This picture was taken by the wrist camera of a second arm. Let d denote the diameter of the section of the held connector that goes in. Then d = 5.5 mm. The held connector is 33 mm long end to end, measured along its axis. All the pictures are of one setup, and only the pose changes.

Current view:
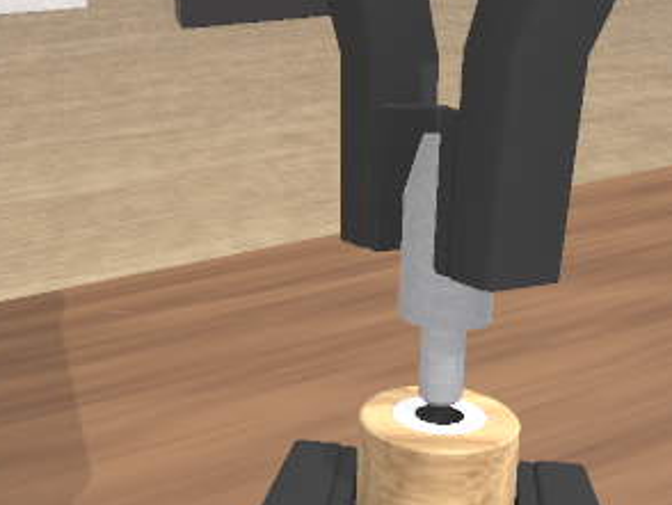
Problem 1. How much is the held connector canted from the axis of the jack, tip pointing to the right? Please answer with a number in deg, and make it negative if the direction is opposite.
0
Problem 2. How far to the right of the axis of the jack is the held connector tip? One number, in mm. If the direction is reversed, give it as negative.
0
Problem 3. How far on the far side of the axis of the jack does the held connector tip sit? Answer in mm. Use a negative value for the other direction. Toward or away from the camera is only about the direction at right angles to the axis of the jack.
0
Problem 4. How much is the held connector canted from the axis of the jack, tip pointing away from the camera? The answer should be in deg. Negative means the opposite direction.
0
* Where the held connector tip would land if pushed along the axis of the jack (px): (439, 414)
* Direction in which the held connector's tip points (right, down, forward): [-0.04, 0.99, 0.13]
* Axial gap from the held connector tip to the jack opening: 2 mm

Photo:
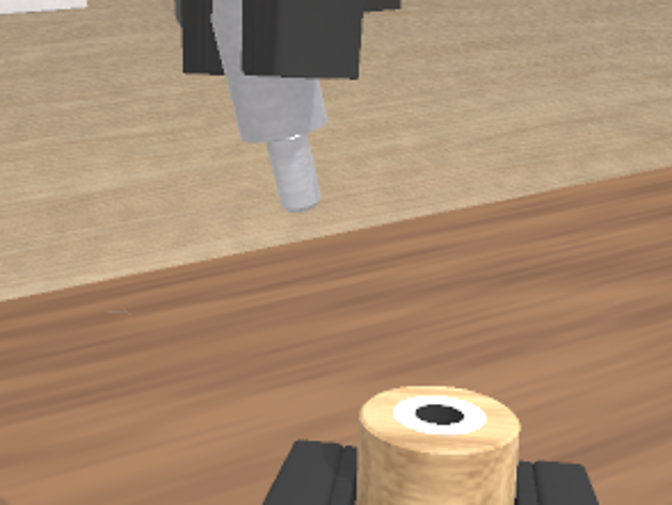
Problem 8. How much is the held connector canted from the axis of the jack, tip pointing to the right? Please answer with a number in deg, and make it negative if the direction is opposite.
13
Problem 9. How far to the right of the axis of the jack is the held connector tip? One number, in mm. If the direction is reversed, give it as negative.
-19
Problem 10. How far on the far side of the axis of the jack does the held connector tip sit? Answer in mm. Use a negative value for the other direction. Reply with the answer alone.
10
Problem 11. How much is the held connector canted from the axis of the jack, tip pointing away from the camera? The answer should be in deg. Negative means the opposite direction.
11
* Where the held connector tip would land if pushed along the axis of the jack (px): (297, 378)
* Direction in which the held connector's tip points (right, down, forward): [0.19, 0.93, 0.30]
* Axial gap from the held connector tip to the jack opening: 24 mm

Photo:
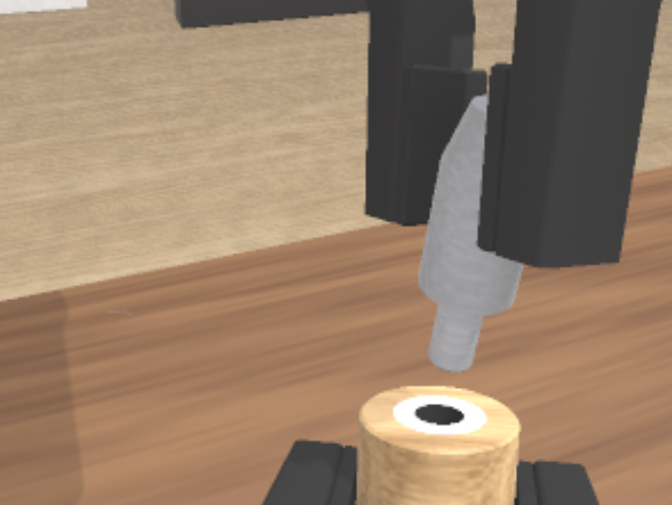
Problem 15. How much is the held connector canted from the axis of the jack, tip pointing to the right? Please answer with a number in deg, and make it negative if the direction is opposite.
-8
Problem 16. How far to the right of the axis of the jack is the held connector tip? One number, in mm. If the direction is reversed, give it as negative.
1
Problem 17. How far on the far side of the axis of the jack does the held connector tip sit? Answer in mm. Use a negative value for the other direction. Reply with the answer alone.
-1
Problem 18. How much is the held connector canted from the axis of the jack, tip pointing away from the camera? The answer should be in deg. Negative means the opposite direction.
17
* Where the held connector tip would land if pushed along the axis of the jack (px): (446, 419)
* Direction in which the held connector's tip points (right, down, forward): [-0.14, 0.90, 0.42]
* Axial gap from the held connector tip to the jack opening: 7 mm

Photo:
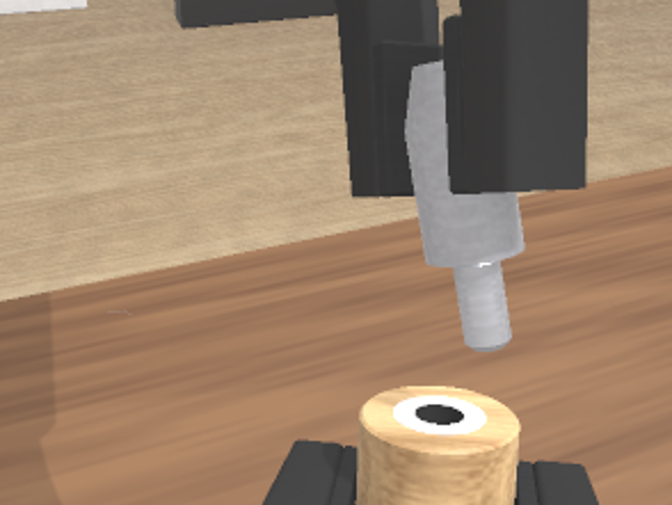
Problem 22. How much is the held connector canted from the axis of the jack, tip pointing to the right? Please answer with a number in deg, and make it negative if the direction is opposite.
12
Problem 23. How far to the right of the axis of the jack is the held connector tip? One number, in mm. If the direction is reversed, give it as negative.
6
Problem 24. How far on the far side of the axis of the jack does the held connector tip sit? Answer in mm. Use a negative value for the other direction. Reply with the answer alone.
-5
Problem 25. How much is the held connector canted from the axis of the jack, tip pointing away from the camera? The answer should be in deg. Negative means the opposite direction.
-1
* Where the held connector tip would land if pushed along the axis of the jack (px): (483, 436)
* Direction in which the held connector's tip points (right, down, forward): [0.16, 0.98, 0.09]
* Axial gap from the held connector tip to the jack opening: 11 mm

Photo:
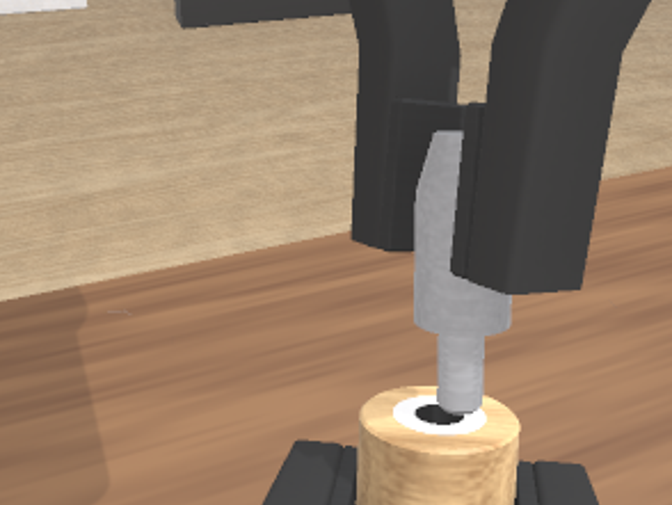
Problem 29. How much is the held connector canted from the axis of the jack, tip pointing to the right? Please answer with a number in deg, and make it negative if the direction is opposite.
2
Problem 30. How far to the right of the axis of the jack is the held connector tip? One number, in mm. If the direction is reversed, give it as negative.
2
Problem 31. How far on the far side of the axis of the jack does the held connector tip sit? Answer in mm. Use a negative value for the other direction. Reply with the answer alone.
-3
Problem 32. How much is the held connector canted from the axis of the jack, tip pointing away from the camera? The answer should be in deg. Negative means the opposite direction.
1
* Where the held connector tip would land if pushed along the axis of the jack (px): (458, 427)
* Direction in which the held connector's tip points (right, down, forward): [-0.01, 0.99, 0.15]
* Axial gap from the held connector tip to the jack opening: 2 mm

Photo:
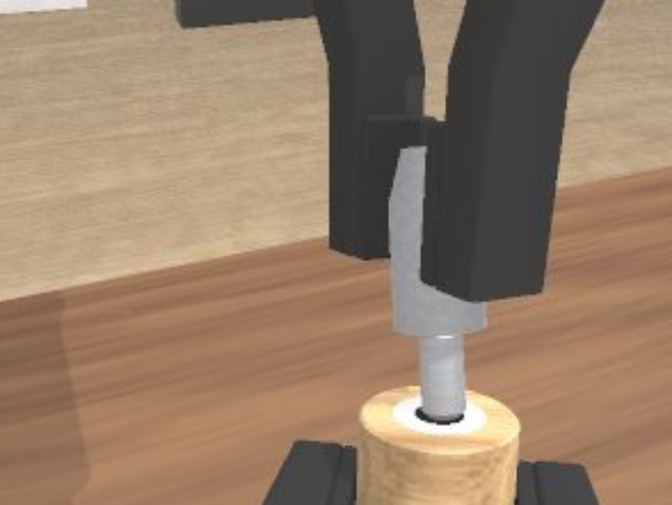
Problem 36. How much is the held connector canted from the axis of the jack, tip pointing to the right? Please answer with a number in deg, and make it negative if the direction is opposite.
6
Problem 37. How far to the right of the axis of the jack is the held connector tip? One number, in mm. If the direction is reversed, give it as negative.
1
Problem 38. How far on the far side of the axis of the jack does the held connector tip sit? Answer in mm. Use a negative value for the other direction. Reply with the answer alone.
-1
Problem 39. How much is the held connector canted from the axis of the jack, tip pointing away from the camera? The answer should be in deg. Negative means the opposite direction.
-7
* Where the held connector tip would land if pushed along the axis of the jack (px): (444, 419)
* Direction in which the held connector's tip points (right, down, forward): [0.05, 1.00, 0.00]
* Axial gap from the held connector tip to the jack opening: 0 mm

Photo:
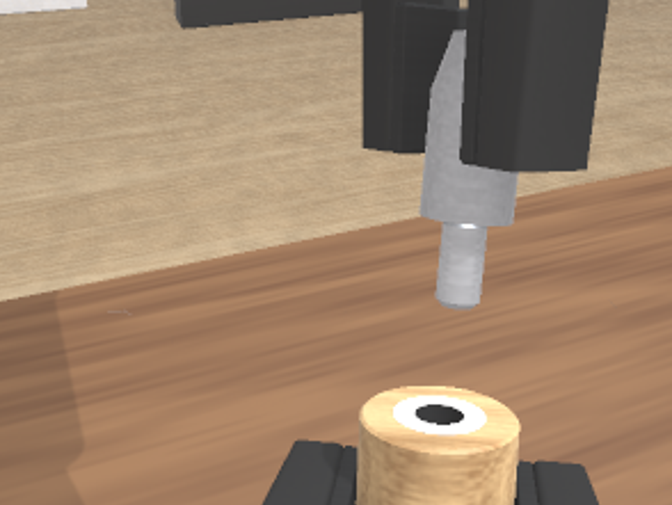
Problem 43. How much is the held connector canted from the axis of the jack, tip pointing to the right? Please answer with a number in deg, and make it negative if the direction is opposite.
-3
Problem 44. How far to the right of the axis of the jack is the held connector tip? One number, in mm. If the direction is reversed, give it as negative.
1
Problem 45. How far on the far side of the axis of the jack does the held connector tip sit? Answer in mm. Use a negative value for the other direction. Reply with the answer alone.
1
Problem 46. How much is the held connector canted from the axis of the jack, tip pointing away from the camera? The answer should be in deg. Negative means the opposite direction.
-2
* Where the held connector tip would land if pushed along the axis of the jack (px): (450, 413)
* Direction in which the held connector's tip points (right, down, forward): [-0.09, 0.99, 0.10]
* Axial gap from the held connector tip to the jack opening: 14 mm

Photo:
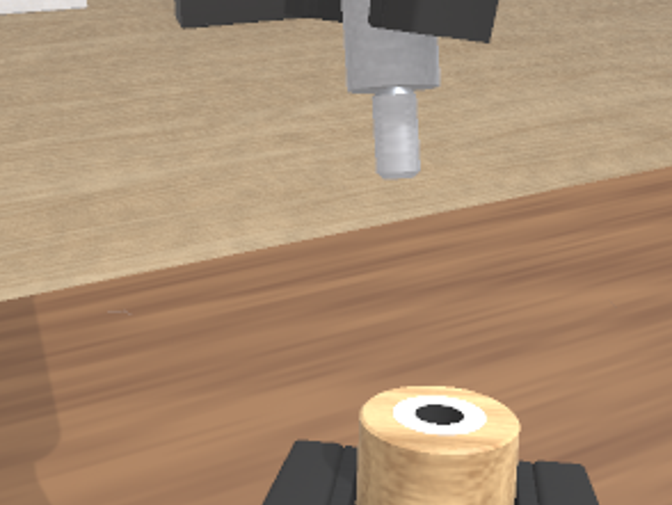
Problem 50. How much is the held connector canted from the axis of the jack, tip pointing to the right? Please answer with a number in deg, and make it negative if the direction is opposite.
6
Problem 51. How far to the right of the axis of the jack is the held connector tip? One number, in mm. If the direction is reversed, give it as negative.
-7
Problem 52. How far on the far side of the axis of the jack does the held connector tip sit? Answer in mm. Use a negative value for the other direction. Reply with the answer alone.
2
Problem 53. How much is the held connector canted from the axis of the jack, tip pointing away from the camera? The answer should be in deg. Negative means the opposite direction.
-4
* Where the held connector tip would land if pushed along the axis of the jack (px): (388, 405)
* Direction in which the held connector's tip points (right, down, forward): [0.06, 1.00, 0.05]
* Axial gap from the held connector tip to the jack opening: 29 mm
